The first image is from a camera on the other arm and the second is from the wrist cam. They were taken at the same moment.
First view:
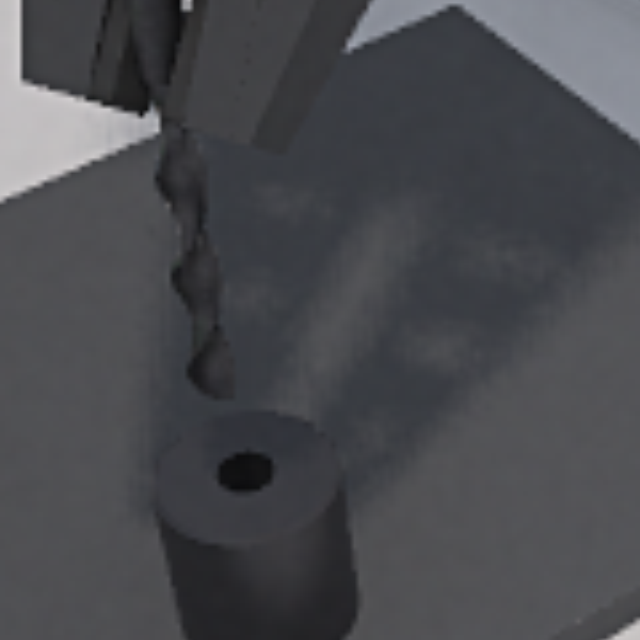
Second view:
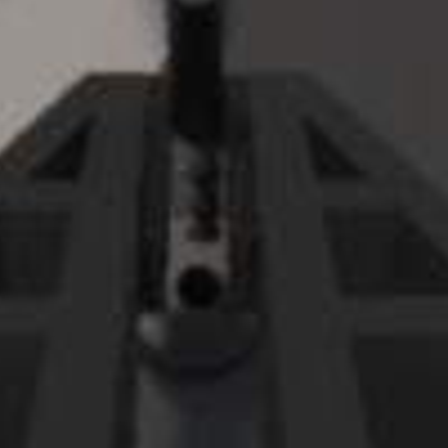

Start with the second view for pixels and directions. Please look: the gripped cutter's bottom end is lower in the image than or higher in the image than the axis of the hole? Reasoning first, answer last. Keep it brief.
Leading end at x=201, y=234, hole at x=198, y=286
Gap along the axis ≈ 10.2 mm
Pushed straight in, it lands at x=197, y=262
Its miss has a component of 24.5 px toward the top of the picture
Scale that way ≈ 11.01 px/mm
Offset = 24.5 / 11.01 = 2.2 mm
=> Higher

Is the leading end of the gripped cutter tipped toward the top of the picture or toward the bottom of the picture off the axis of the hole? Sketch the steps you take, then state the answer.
Leading end at x=201, y=234
30 mm back along its center line: x=197, y=107
If it were straight, that would be at x=221, y=120
The difference has a component of 13.1 px toward the top of the picture
At about 15.08 px/mm, that's 13.1 / 15.08 = 0.9 mm
Its upper end leans asin(0.9 / 30) = 2° that way, so its leading end points toward the bottom of the picture
=> Down
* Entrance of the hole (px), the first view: x=246, y=472
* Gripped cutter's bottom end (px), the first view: x=213, y=389
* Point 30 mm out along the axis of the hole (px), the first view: x=185, y=135
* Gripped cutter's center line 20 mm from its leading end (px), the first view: x=178, y=162
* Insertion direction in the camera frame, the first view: [0.00, 0.70, 0.71]
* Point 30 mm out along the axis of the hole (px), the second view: x=215, y=197
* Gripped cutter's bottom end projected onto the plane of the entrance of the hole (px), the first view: x=232, y=493
